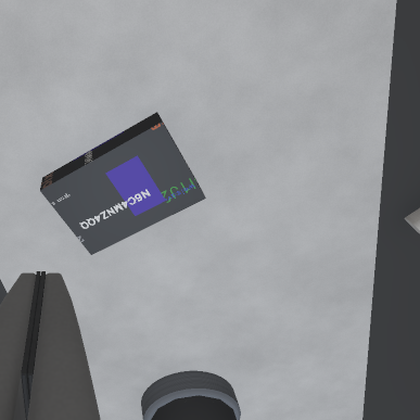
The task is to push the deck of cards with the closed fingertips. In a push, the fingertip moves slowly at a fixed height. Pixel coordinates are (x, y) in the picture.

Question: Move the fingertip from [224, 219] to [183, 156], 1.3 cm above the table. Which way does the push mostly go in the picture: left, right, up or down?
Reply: up

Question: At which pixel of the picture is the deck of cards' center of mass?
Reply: [122, 187]

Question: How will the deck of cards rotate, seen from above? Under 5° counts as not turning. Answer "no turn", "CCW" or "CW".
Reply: CCW
